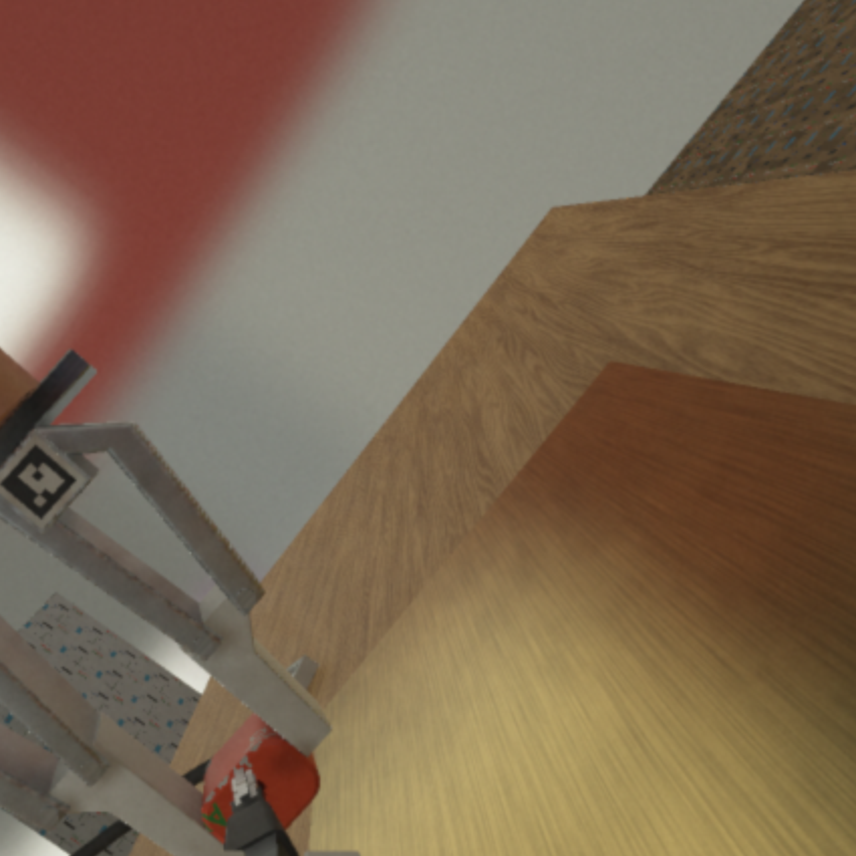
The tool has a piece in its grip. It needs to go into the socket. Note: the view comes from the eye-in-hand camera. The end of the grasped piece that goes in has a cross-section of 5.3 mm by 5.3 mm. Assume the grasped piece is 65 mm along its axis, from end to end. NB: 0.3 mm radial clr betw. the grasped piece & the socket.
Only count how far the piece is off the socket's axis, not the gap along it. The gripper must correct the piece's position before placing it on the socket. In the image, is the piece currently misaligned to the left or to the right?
To the left

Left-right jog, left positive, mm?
-3 mm

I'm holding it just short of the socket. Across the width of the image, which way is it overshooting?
To the left.

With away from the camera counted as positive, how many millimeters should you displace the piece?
6 mm

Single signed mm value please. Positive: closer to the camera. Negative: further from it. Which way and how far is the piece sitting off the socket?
6

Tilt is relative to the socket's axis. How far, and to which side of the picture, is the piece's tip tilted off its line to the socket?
4° to the left

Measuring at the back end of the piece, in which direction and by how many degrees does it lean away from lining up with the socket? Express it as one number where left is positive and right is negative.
-4°

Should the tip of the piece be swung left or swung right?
It should be swung right.

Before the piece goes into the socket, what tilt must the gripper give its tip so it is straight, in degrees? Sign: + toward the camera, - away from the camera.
-5°

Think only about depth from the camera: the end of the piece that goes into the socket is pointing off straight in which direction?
Toward the camera

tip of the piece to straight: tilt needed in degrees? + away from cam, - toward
+5°

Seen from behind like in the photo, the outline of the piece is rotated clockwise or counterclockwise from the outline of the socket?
clockwise

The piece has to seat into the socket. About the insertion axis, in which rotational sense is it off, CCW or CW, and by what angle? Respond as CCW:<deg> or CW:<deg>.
CW:20
